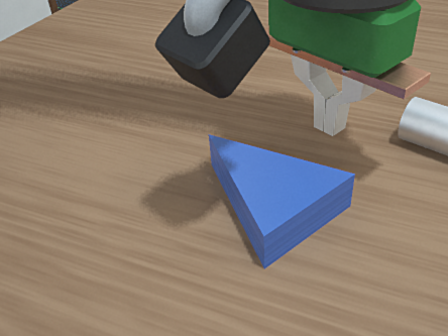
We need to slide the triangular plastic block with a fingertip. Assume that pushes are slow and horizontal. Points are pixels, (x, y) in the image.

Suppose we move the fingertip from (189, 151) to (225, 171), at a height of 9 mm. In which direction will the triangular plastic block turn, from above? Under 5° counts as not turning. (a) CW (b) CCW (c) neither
a
